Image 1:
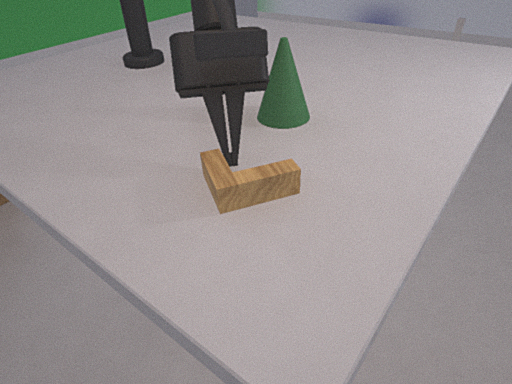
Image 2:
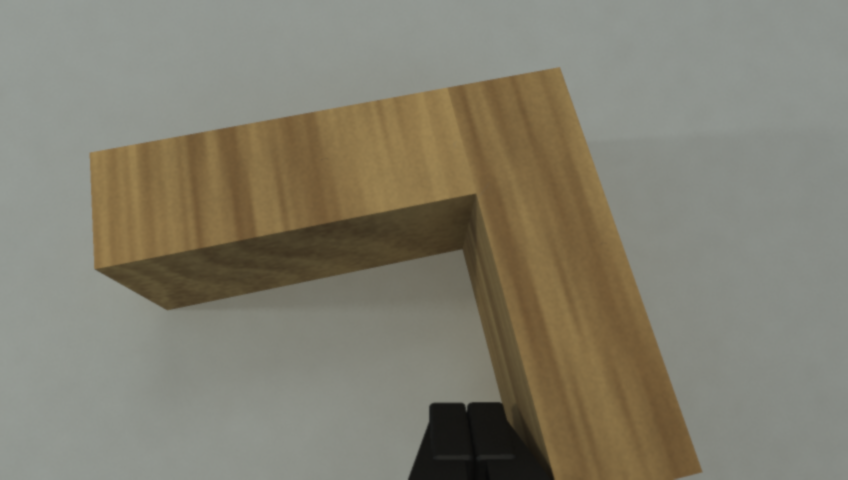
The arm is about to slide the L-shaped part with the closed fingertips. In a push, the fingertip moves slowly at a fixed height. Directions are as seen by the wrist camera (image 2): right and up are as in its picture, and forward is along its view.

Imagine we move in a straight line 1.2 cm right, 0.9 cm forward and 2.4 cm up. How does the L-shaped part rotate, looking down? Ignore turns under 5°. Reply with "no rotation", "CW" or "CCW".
CCW
